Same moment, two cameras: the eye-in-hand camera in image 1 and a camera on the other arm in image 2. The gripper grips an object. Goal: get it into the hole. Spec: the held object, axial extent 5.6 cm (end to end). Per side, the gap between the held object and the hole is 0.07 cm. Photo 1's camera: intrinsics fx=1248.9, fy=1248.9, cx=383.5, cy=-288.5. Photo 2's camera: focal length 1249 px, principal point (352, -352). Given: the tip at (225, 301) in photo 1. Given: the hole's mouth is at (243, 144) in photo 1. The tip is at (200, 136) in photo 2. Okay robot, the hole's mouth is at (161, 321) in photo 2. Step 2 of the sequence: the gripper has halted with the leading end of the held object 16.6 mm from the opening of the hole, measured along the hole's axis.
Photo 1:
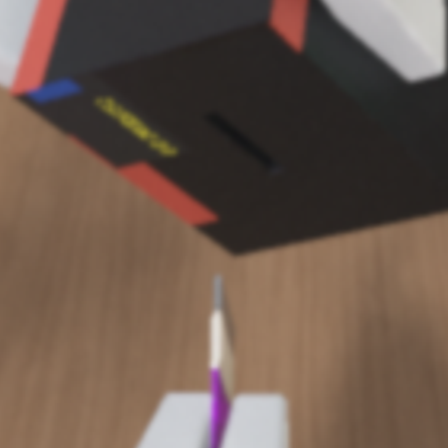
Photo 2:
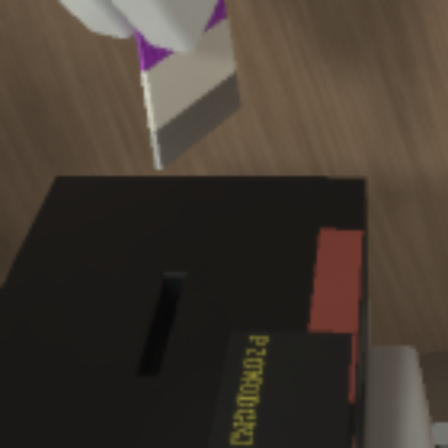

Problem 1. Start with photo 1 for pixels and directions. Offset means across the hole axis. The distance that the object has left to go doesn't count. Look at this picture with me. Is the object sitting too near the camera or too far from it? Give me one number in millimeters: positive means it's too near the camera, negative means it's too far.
-6.5 mm

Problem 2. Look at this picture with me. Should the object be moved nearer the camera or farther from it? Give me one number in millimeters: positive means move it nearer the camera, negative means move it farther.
+6.5 mm

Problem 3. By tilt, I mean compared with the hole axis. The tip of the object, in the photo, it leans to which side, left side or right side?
left

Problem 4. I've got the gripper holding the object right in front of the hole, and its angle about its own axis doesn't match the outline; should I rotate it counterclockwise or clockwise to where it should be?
Rotate it 28° counterclockwise.

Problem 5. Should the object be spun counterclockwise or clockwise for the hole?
Counterclockwise
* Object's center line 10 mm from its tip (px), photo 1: (222, 391)
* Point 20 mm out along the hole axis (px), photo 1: (218, 308)
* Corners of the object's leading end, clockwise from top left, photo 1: (214, 276), (220, 275), (234, 325), (229, 326)
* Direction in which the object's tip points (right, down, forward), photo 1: [-0.07, -0.66, 0.75]
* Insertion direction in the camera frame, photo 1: [0.06, -0.68, 0.74]
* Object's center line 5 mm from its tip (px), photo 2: (193, 90)
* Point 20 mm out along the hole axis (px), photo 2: (154, 132)
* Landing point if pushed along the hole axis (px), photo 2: (205, 286)
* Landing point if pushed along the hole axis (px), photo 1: (244, 169)
